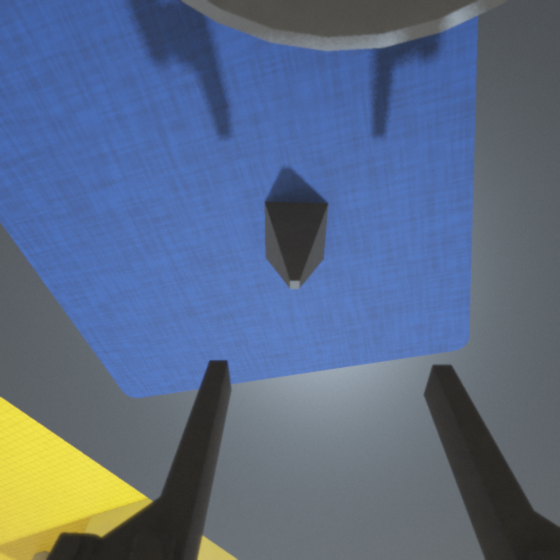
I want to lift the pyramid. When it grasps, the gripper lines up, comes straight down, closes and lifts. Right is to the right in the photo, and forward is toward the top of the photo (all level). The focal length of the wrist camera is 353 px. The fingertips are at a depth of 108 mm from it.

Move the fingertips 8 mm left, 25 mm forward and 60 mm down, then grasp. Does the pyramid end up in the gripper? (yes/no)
no

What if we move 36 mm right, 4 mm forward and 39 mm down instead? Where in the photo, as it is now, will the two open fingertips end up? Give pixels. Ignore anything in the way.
[335, 295] and [492, 297]

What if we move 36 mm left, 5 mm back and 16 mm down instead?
[139, 348] and [307, 351]

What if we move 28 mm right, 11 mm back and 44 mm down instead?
[314, 318] and [457, 320]

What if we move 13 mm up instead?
[222, 411] and [442, 417]
